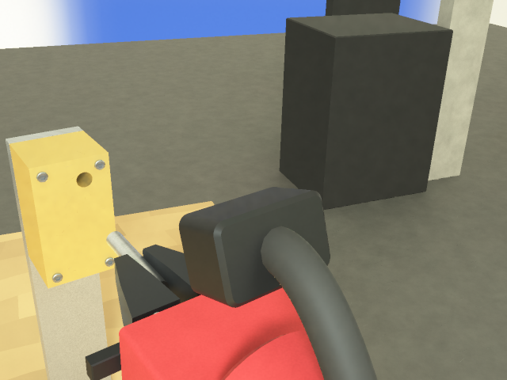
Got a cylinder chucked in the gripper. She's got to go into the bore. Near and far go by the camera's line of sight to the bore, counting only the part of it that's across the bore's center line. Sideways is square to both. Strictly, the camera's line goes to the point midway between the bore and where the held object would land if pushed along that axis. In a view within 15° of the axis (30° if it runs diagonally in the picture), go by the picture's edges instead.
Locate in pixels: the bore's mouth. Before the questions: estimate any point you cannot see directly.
[84, 179]
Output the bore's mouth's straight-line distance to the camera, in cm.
31.6 cm
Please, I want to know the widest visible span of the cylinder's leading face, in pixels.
17 px
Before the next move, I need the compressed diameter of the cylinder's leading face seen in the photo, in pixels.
13 px
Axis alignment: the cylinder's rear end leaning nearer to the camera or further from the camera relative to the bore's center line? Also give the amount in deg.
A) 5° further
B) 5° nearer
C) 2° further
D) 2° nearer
A
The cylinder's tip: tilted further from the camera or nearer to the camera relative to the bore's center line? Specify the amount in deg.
Nearer, 5°
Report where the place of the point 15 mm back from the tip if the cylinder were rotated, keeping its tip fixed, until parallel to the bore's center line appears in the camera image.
[126, 252]
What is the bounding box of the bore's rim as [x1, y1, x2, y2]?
[76, 172, 92, 187]
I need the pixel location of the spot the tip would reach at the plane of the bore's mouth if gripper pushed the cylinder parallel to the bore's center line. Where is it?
[87, 208]
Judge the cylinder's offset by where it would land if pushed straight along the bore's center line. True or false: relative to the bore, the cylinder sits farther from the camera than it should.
True
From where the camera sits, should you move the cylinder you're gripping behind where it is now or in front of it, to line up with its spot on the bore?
In front
